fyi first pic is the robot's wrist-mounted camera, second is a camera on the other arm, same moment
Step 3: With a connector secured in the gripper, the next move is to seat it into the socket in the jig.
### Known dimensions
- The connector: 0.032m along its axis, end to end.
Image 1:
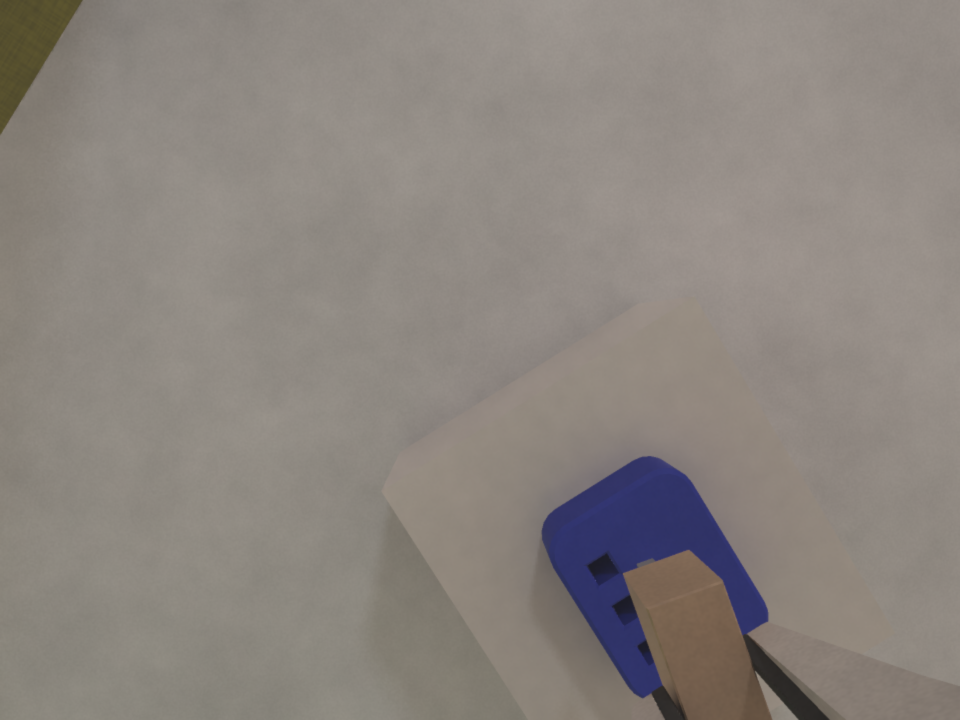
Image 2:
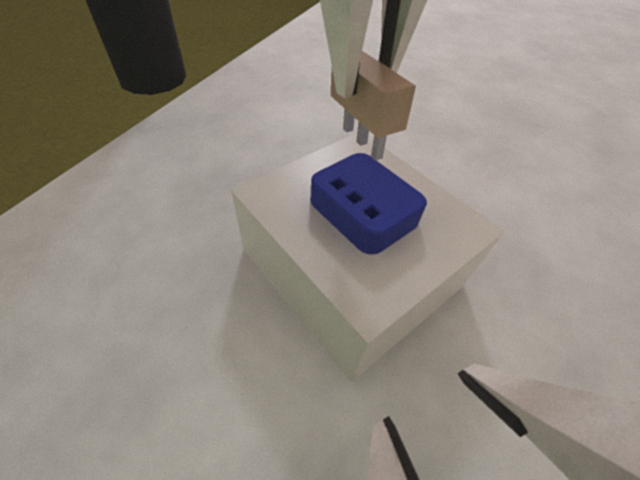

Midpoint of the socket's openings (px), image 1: (628, 611)
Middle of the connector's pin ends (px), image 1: (666, 623)
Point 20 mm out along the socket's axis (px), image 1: (652, 651)
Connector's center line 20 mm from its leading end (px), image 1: (699, 669)
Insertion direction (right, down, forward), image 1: [-0.03, -0.05, 1.00]
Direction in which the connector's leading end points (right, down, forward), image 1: [0.00, 0.00, 1.00]
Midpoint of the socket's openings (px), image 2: (354, 197)
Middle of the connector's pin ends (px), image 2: (361, 142)
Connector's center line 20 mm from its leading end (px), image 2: (367, 98)
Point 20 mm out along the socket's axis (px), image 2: (360, 164)
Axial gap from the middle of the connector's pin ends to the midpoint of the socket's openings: 25.0 mm
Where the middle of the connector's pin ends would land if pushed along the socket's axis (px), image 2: (354, 185)
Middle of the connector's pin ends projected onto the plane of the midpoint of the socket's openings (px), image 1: (634, 577)
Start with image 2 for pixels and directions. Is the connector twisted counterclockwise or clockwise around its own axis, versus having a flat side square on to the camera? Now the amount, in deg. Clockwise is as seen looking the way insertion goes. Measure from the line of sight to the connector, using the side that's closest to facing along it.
35 deg counterclockwise
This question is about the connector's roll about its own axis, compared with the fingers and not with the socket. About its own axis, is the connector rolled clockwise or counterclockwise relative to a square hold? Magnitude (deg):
12 deg clockwise
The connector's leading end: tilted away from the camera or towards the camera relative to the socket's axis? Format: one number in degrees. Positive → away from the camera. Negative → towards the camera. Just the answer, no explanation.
-2
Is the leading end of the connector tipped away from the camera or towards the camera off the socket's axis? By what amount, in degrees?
2 deg towards
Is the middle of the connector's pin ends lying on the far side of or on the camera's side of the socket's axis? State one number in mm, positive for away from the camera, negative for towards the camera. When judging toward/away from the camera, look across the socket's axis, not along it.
8.4
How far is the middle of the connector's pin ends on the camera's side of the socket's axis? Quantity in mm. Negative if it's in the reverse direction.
-8.4
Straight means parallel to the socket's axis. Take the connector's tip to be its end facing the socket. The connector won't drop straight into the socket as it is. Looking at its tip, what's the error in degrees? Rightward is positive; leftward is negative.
+3°
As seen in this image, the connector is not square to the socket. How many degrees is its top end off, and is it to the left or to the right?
3 degrees, to the left
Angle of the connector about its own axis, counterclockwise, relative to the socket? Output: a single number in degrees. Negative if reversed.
-12
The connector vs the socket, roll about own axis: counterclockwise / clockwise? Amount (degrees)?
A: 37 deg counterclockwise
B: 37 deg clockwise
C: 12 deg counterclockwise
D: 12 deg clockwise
D
